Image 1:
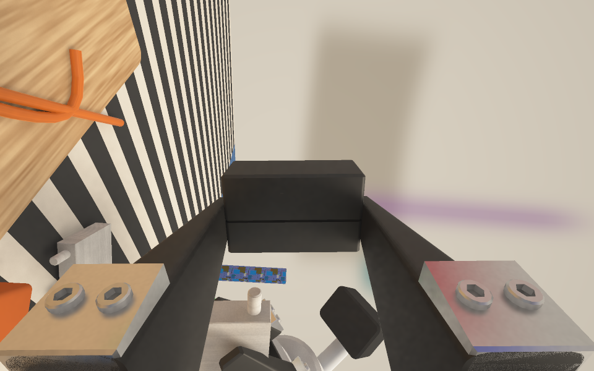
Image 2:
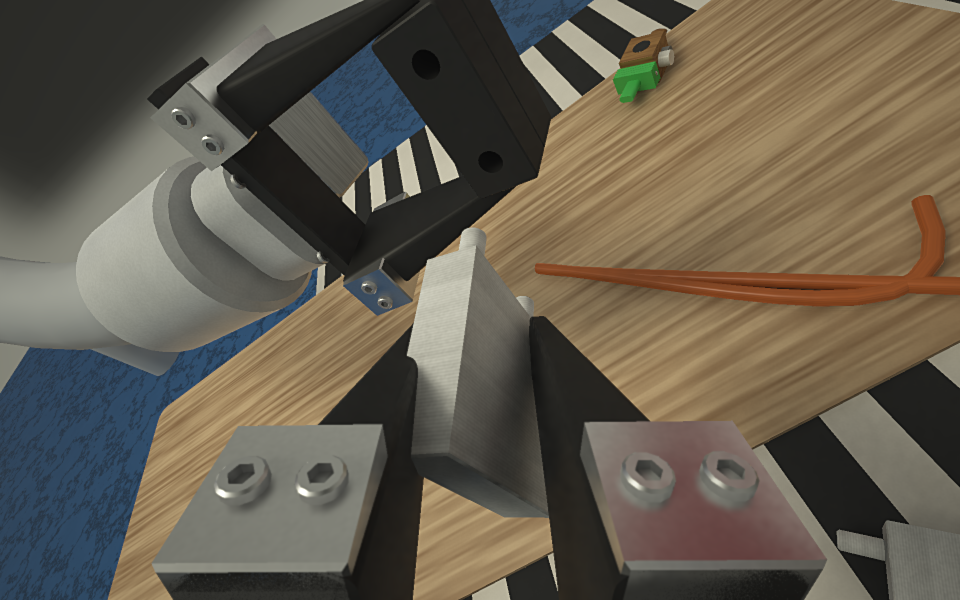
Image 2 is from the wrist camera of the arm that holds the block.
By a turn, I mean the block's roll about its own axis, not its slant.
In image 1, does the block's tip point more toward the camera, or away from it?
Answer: Toward
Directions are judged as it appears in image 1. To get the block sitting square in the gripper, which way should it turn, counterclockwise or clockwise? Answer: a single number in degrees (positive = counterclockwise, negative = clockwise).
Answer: +28
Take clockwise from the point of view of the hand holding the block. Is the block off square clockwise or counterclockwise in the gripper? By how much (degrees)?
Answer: 28° counterclockwise
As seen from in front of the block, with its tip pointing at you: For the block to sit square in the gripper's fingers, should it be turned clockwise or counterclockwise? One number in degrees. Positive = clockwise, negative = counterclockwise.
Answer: -28
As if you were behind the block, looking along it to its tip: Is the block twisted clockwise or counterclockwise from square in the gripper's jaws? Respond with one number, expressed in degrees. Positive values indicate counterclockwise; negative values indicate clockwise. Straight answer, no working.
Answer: +28
